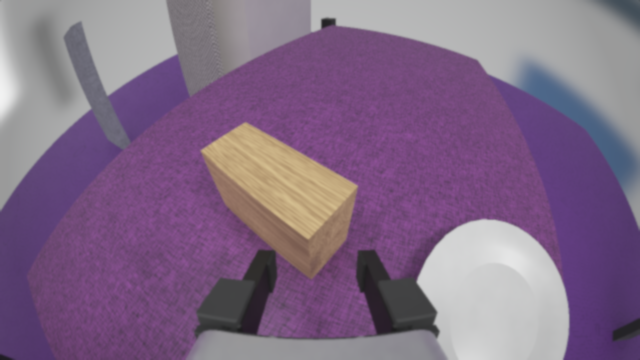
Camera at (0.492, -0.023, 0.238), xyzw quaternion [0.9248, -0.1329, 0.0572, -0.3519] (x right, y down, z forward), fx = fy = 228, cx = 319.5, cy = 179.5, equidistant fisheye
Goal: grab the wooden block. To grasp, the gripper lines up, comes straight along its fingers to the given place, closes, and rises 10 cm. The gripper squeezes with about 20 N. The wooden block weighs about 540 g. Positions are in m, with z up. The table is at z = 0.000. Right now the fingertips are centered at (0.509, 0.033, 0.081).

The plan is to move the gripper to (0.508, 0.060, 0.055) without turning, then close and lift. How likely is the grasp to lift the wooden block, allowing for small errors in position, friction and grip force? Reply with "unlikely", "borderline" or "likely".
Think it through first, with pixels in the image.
Open fingertips: (274, 247) and (340, 248)
Their height above the table: 0.055 m
Way in: clear.
The fingers overlap it by 0.025 m from their tips.
They meet a corner or a slope.
That's too steep for friction to hold.
Answer: unlikely
